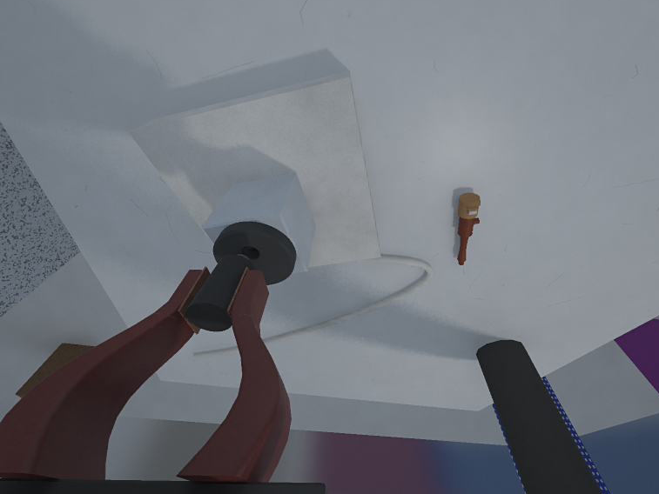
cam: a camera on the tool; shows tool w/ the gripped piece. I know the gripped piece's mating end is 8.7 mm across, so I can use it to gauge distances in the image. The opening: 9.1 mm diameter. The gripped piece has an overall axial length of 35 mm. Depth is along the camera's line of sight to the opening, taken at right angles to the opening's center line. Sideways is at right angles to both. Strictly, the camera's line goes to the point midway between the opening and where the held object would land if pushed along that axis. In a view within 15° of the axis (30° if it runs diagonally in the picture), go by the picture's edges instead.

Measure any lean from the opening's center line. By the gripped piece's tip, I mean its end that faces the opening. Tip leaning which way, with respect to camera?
Away from the camera.
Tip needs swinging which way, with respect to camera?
Toward the camera.
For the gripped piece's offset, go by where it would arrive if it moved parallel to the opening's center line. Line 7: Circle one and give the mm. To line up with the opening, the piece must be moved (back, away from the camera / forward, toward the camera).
Forward, toward the camera, 2.9 mm
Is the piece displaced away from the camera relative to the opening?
Yes
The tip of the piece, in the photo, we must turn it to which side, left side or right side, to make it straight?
left
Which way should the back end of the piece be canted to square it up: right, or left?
It should be canted right.
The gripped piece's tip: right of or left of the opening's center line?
left
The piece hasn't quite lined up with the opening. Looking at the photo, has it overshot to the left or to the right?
It has overshot to the left.
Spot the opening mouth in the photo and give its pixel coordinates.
(250, 253)
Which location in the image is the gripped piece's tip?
(241, 260)
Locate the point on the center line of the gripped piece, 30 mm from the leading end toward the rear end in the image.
(215, 308)
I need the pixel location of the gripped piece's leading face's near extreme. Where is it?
(244, 255)
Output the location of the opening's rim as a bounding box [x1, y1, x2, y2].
[241, 246, 259, 259]
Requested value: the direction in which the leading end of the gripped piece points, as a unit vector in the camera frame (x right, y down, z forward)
[0.01, -0.56, 0.83]
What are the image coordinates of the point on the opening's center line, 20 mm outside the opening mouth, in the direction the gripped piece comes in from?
(236, 284)
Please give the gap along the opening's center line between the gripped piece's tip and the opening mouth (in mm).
4.0 mm
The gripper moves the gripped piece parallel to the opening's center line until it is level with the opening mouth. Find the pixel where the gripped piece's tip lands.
(244, 255)
